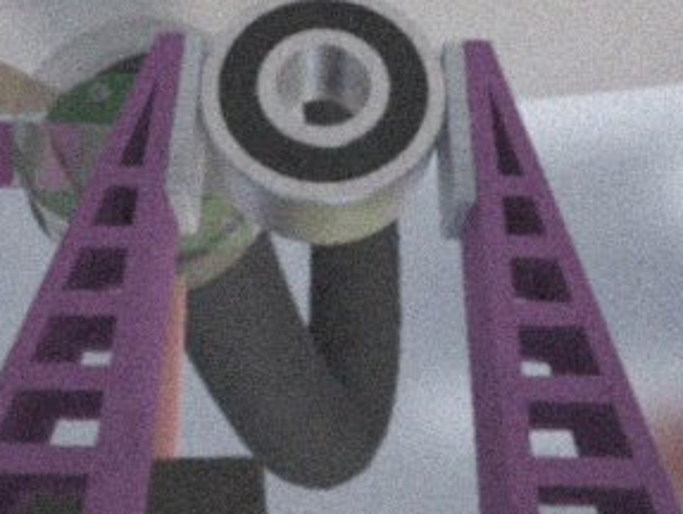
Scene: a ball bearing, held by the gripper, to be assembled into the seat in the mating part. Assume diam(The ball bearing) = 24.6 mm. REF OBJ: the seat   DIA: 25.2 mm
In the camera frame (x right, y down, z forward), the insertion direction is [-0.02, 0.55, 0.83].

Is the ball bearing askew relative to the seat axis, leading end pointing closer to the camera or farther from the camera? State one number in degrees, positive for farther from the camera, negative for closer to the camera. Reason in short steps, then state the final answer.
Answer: Leading end at (321, 136)
10 mm back along its center line: (323, 93)
If it were straight, that would be at (322, 89)
The difference has a component of 3.4 px closer to the camera
At about 8.64 px/mm, that's 3.4 / 8.64 = 0.4 mm
Its tail end leans asin(0.4 / 10) = 2° that way, so its leading end points farther from the camera
=> 2

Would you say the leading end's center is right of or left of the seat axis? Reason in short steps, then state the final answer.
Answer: Leading end at (321, 136), seat at (134, 115)
Gap along the axis ≈ 26.1 mm
Pushed straight in, it lands at (318, 225)
Its miss has a component of 158.9 px right
Scale that way ≈ 7.07 px/mm
Offset = 158.9 / 7.07 = 22.5 mm
=> Right

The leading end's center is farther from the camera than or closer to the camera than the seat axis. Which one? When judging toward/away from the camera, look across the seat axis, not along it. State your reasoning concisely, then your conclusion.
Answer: Leading end at (321, 136), seat at (134, 115)
Gap along the axis ≈ 26.1 mm
Pushed straight in, it lands at (318, 225)
Its miss has a component of 145.0 px closer to the camera
Scale that way ≈ 6.32 px/mm
Offset = 145.0 / 6.32 = 22.9 mm
=> Closer

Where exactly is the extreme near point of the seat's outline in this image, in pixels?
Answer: (145, 192)

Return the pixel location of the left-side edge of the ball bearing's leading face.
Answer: (211, 159)

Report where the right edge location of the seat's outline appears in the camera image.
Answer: (218, 99)

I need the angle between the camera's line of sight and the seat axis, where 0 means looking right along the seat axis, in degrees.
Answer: 31 deg

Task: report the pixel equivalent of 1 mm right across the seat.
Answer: 6.9

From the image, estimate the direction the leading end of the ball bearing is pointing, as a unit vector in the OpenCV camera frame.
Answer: [-0.02, 0.52, 0.85]
